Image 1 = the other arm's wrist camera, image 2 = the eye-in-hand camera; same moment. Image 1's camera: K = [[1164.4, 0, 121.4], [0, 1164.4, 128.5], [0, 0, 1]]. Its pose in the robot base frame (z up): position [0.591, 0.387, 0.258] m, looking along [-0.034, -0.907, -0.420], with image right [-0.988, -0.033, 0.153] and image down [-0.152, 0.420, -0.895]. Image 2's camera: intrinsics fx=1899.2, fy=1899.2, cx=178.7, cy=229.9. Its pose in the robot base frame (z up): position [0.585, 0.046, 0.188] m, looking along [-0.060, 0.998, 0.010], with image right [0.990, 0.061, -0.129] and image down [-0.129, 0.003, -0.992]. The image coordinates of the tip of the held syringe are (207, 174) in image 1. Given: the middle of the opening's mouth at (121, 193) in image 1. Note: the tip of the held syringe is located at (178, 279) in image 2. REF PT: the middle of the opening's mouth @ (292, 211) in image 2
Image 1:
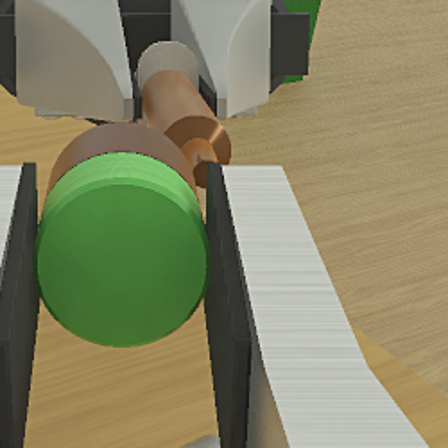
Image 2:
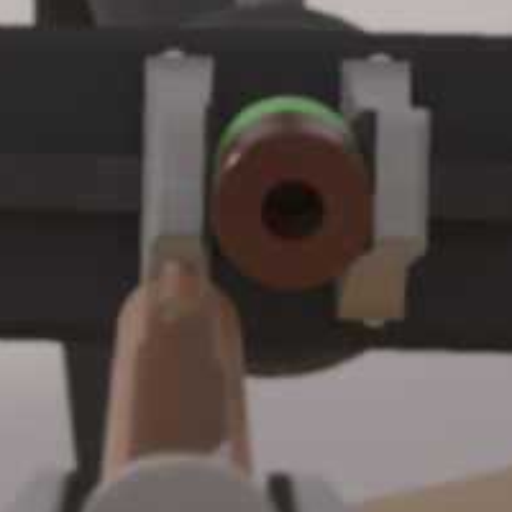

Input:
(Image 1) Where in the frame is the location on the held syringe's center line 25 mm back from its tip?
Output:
(191, 142)
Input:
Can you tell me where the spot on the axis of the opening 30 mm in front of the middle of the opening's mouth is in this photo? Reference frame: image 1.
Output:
(121, 138)
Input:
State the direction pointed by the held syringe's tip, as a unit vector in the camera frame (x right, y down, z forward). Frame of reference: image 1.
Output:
[0.03, 0.17, -0.98]
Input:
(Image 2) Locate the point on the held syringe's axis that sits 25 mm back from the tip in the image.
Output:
(178, 359)
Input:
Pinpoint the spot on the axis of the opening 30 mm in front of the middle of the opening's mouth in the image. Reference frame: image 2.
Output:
(301, 273)
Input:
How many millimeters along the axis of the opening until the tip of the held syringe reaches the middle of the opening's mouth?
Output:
20.9 mm
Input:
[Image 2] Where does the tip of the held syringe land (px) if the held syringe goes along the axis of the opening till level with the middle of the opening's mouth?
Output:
(184, 236)
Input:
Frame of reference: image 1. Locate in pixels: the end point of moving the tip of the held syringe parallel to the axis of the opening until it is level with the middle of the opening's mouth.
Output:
(219, 217)
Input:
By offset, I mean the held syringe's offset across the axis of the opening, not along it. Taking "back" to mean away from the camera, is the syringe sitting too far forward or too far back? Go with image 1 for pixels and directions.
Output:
too far back
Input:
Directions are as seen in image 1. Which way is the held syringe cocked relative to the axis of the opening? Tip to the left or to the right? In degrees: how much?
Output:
2° right
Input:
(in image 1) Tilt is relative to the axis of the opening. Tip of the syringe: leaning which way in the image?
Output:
Right
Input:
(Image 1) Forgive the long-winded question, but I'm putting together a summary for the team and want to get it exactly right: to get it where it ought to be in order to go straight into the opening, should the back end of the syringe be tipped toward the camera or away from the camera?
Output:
Toward
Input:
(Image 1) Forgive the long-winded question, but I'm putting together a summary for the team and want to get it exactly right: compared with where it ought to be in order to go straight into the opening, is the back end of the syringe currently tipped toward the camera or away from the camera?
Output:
Away
